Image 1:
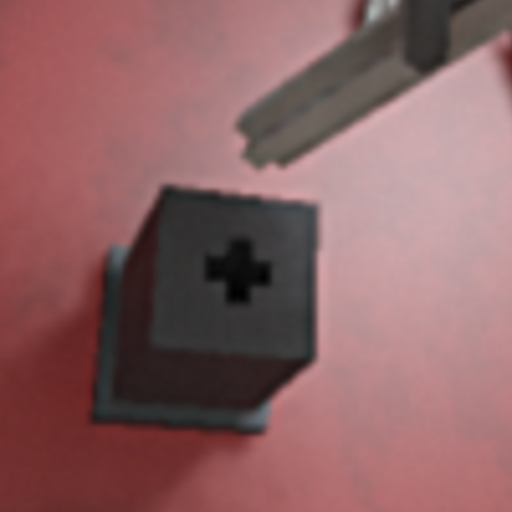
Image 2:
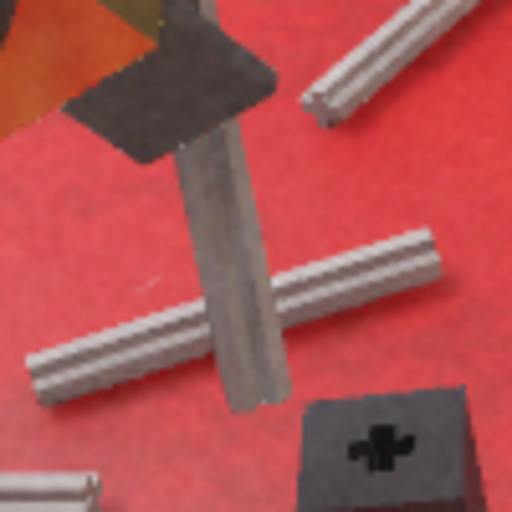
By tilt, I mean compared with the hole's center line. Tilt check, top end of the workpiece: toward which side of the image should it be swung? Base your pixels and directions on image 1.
Left

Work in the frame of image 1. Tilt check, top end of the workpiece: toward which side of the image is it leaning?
Right

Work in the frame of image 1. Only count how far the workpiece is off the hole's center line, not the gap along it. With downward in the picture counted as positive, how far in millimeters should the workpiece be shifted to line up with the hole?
+12.9 mm

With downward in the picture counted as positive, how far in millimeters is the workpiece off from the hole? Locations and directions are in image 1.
-12.9 mm

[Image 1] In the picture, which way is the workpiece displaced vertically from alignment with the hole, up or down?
Up

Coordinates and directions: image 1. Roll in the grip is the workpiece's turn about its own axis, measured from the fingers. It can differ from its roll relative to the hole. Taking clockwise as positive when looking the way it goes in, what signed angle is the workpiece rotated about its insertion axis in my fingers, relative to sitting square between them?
26°

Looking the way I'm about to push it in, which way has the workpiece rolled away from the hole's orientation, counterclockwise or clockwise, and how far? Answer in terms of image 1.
Clockwise, 27°.
